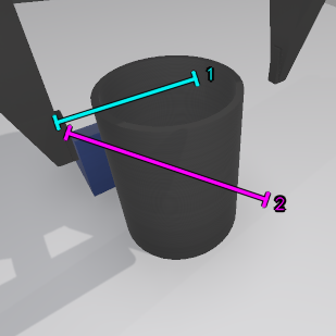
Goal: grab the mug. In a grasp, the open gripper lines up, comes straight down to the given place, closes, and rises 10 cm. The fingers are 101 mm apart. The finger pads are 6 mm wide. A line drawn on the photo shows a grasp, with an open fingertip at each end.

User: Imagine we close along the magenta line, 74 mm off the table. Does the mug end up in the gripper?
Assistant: No
